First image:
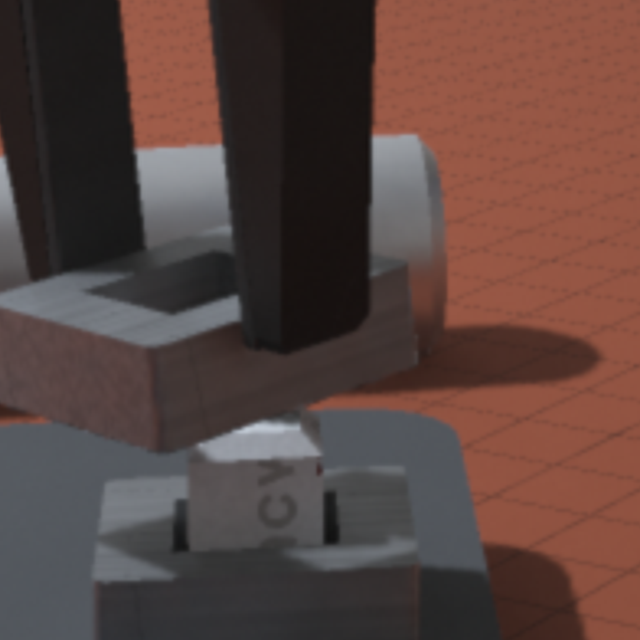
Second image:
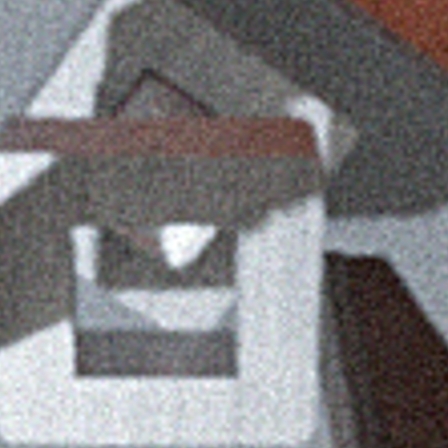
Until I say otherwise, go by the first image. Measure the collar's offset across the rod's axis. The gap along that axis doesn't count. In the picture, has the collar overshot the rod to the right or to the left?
It has overshot to the left.
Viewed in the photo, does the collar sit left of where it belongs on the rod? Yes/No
Yes
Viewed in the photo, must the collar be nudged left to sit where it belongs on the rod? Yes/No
No
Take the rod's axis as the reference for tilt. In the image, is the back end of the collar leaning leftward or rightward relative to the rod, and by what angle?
Leftward, 5°
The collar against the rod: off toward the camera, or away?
toward the camera
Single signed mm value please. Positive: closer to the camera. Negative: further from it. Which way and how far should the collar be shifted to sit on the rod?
-1.4
